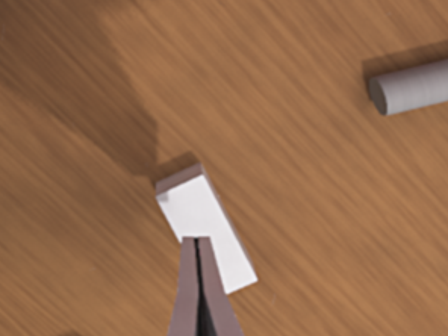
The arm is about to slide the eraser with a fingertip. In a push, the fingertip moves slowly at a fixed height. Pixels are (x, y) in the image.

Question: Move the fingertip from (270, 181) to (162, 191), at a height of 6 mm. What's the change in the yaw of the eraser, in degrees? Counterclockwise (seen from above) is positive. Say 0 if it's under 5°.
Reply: 45
